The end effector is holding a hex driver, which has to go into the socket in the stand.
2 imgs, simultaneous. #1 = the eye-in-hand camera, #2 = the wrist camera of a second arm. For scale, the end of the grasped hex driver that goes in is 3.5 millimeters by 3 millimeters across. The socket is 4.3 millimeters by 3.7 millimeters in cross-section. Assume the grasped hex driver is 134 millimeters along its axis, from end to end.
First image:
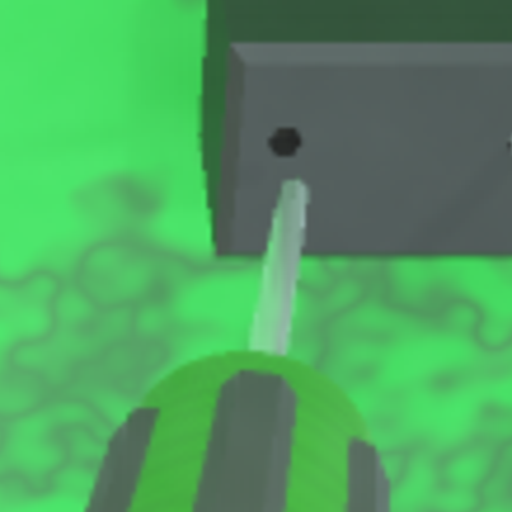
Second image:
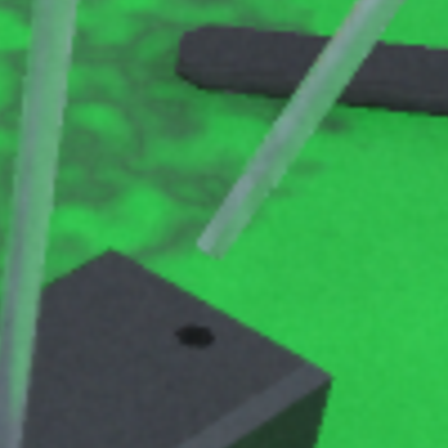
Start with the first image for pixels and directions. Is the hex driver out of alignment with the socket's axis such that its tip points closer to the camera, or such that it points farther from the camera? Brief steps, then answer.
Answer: Tip at (293, 192)
50 mm back along its center line: (270, 332)
If it were straight, that would be at (349, 472)
The difference has a component of 133.7 px closer to the camera
At about 8.33 px/mm, that's 133.7 / 8.33 = 16.1 mm
Its back end leans asin(16.1 / 50) = 19° that way, so its tip points farther from the camera
So: farther
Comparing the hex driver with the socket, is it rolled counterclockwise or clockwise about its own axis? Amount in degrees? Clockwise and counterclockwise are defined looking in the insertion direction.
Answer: Unclear from this view: somewhere between 5 degrees counterclockwise and 43 degrees counterclockwise. A closer look or another angle would help.
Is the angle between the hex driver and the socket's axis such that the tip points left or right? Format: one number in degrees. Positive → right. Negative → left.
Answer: 5
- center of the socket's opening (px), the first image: (285, 142)
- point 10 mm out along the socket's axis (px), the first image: (294, 186)
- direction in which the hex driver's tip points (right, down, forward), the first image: [0.17, -0.38, 0.91]
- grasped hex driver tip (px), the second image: (210, 248)
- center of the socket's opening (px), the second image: (195, 336)
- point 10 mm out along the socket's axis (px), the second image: (209, 258)
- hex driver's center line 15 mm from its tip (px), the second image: (286, 138)
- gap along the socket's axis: 11.1 mm
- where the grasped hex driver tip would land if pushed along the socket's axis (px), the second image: (194, 335)
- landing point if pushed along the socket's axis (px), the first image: (284, 143)
